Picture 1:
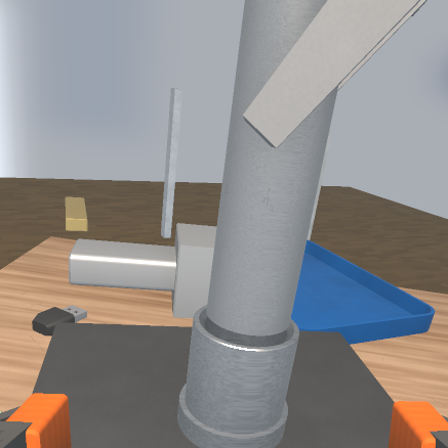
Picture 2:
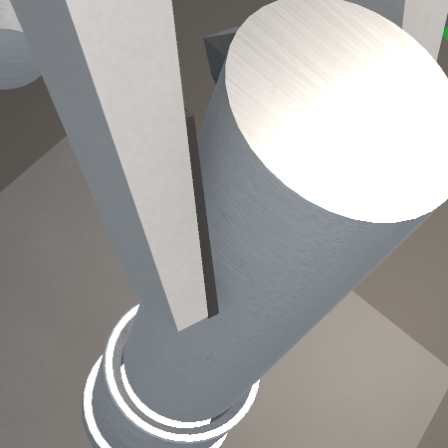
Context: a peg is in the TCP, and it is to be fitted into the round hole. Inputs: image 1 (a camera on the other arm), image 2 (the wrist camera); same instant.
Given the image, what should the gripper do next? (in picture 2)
It's lined up and straight, so push it straight in.
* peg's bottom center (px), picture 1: [248, 315]
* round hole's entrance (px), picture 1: [246, 322]
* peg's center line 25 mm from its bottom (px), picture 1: [259, 245]
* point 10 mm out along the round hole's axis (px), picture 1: [251, 296]
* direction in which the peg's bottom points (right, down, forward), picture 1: [-0.13, 0.90, 0.41]
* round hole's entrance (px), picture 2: [185, 365]
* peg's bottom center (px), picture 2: [188, 361]
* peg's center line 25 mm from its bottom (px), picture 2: [213, 322]
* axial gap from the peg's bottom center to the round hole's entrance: 2.7 mm
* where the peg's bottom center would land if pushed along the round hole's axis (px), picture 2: [185, 364]
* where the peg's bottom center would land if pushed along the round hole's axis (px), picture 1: [247, 322]

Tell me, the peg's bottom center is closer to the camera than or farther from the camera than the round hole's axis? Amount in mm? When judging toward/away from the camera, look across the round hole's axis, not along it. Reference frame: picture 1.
0.0 mm

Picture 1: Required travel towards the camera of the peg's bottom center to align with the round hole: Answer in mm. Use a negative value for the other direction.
0.0

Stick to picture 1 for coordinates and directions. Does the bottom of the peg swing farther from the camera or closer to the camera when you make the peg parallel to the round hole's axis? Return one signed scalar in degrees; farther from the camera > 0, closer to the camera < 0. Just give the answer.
+1

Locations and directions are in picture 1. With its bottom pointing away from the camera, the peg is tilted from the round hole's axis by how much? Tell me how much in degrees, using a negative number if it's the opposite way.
-1
